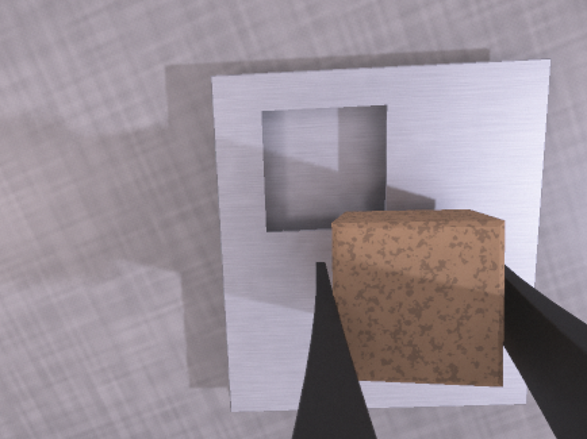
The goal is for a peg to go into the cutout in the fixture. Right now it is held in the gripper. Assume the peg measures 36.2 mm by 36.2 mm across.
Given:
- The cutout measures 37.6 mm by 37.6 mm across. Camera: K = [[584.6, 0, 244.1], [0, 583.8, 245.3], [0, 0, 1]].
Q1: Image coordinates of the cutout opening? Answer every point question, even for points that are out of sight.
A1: (325, 170)
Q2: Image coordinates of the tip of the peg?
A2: (405, 268)
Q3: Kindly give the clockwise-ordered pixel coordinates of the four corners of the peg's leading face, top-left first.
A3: (349, 215), (464, 213), (463, 323), (350, 321)
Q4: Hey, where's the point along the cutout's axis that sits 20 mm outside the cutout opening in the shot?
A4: (332, 178)
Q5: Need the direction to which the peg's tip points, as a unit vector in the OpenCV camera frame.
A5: [0.23, -0.11, 0.97]
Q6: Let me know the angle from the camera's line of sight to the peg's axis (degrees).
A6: 8.6°
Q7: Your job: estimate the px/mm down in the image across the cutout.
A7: 3.3
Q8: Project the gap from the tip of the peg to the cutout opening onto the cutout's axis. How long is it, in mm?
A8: Unclear when looking along the axis: roughly 0 to 16 mm. A look from the side would settle it.
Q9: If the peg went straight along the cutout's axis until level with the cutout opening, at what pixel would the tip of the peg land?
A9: (401, 263)
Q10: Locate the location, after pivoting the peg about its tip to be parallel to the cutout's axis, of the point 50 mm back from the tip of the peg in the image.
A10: (458, 329)
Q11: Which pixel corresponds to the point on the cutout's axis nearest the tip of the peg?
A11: (327, 172)
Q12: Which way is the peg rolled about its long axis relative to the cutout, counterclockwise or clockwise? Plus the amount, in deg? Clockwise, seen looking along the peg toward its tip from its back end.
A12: 0.0°
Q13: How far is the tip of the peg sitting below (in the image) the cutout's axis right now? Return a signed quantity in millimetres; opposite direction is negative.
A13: 29.5
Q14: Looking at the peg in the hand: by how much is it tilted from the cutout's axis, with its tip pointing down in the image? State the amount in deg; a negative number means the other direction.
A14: 7.3
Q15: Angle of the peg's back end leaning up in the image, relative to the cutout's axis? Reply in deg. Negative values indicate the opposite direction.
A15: 7.3
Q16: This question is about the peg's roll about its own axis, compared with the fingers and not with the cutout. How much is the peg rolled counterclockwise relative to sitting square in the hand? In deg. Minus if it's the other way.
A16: -0.8
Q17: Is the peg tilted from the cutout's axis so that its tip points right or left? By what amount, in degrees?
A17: Right, 11.2°
